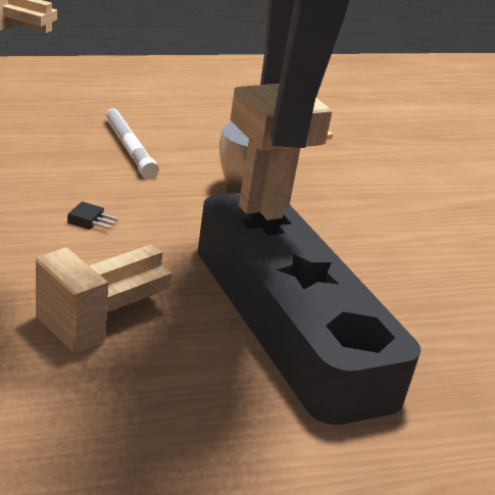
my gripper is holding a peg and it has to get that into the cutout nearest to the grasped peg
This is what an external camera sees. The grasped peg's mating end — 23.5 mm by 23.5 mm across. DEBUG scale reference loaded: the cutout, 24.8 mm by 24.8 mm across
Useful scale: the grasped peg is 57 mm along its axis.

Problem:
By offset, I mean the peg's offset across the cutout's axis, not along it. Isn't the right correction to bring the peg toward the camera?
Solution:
No
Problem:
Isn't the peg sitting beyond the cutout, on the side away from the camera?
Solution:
No
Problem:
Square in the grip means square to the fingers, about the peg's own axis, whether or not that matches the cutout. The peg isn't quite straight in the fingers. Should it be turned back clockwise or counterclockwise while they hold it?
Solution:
It should be turned back clockwise, 21 degrees.
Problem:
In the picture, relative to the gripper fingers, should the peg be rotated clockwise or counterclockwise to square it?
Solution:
It should be rotated clockwise.
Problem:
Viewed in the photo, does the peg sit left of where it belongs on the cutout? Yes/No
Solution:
Yes
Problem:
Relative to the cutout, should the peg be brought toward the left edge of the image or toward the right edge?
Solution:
It should be brought toward the right edge.
